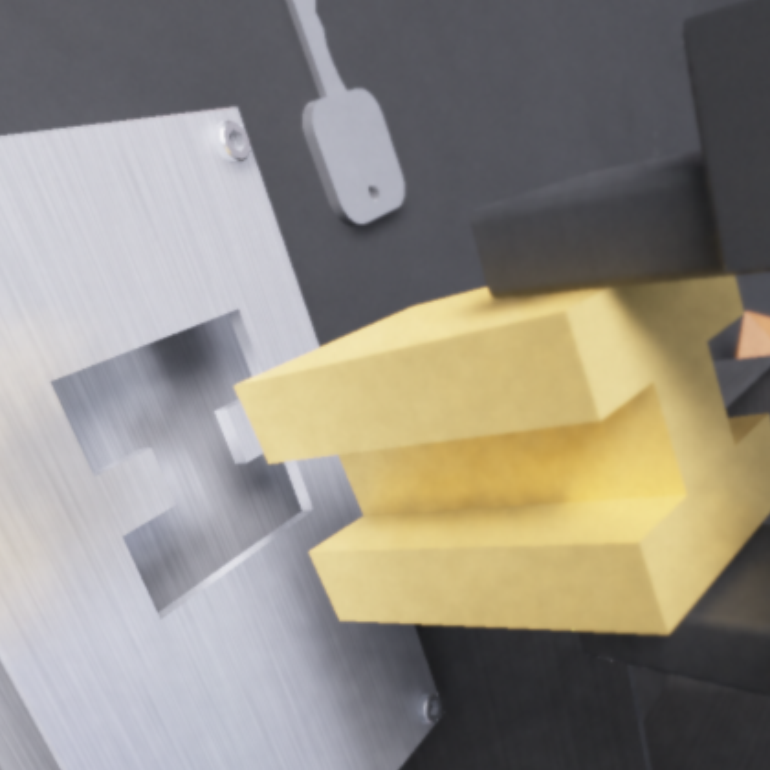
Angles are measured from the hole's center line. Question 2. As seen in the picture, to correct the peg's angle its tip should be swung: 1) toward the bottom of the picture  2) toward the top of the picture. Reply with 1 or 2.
2
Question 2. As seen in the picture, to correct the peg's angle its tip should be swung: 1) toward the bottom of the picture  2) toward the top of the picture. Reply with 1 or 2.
2
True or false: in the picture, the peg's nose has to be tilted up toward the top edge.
True
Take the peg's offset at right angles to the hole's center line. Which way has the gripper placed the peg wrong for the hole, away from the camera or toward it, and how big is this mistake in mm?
Away from the camera, 1.4 mm.
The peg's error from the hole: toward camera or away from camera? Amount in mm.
Away from camera, 1.4 mm.
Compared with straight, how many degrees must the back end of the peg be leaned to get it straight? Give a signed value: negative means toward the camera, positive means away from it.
+11°
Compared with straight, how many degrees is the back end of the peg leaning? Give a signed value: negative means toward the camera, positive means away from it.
-11°
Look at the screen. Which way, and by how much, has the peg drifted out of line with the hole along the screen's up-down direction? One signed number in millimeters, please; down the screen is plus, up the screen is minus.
+2.4 mm
